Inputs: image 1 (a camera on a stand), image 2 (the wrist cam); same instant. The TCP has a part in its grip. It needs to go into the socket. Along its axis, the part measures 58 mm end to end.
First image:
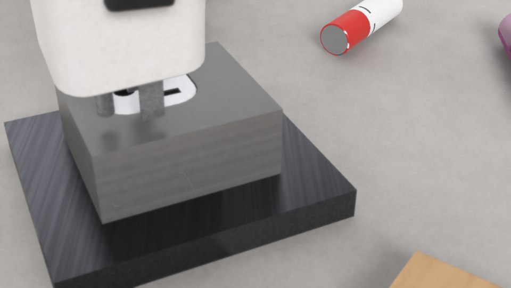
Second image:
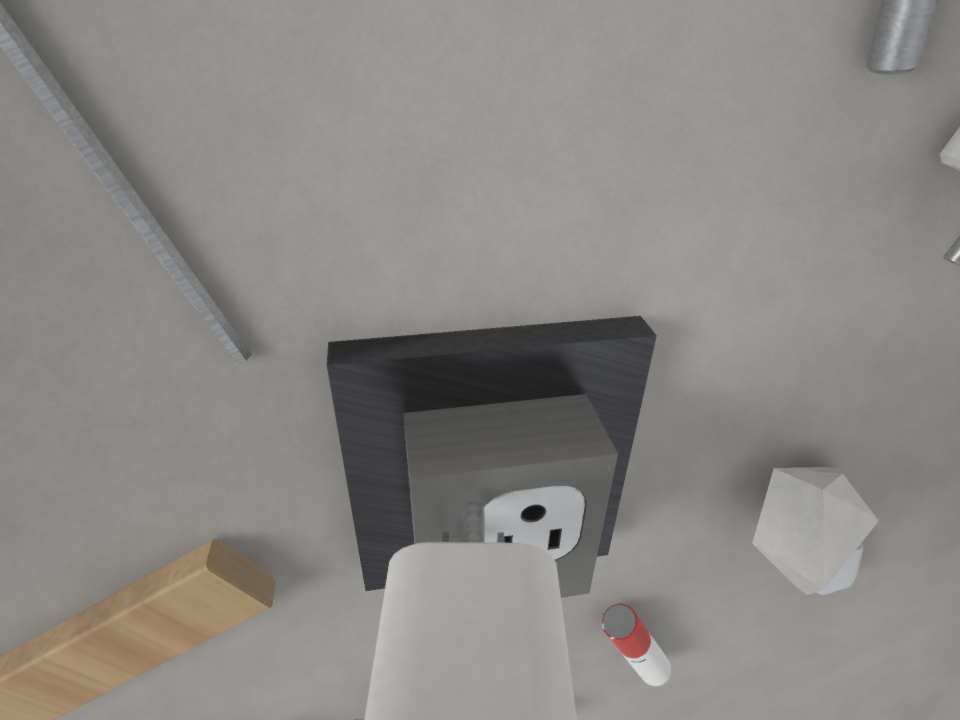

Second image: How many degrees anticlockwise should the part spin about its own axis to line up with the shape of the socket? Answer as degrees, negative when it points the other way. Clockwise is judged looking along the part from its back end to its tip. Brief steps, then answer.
Across its tip, its midline runs from (442, 524) to (504, 525)
Matched to the socket, that would run from (442, 524) to (504, 525)
So it's rolled about 0°
So: 0
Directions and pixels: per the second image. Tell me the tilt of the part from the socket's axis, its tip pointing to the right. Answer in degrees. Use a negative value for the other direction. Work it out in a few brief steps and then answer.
Tip at (473, 525)
30 mm back along its center line: (471, 651)
If it were straight, that would be at (500, 652)
The difference has a component of 26.9 px to the left
At about 5.37 px/mm, that's 26.9 / 5.37 = 5.0 mm
Its back end leans asin(5.0 / 30) = 10° that way, so its tip points to the right
So: 10
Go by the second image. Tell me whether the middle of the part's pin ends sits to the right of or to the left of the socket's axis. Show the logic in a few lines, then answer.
Tip at (473, 525), socket at (531, 529)
Gap along the axis ≈ 3.6 mm
Pushed straight in, it lands at (470, 513)
Its miss has a component of 54.7 px to the left
Scale that way ≈ 4.14 px/mm
Offset = 54.7 / 4.14 = 13.2 mm
So: Left
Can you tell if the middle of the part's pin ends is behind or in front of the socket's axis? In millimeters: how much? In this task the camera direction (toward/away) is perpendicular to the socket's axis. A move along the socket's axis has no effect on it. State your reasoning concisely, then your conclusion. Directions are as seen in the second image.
The second image: tip at (473, 525), socket at (531, 529)
The first image: tip at (127, 107), socket at (143, 86)
Let g be the gap along the axis, d the offset away from the second image's camera, and s the offset to the right in the second image
s ≈ -13.2 mm
In the second image it looks -4.7 mm out along the axis: 0.8 g + 0.6 d + 0.03 s = -4.7
In the first image it looks -4.8 mm across the axis (right is positive): 0.9 d - 0.45 s = -4.8
Solving: g = 3.6 mm, d = -11.9 mm
So: In front, 11.9 mm
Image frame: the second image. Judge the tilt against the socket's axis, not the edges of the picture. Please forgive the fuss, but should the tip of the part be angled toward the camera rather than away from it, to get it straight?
Yes
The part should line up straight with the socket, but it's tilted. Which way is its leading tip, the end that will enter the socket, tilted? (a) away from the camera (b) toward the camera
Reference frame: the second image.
a
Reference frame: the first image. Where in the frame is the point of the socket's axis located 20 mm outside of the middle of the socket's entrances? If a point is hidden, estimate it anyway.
(137, 24)
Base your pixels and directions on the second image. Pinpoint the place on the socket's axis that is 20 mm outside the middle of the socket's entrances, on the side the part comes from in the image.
(554, 602)
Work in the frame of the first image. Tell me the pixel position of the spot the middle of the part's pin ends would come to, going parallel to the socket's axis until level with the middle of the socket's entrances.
(128, 118)
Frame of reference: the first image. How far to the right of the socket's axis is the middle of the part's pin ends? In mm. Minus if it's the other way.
-5.1
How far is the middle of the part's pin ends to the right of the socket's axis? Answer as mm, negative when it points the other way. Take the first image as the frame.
-5.1
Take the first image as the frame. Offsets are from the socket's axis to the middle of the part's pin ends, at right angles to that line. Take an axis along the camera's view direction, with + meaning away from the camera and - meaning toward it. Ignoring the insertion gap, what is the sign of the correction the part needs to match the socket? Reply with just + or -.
+
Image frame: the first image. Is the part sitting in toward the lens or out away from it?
in
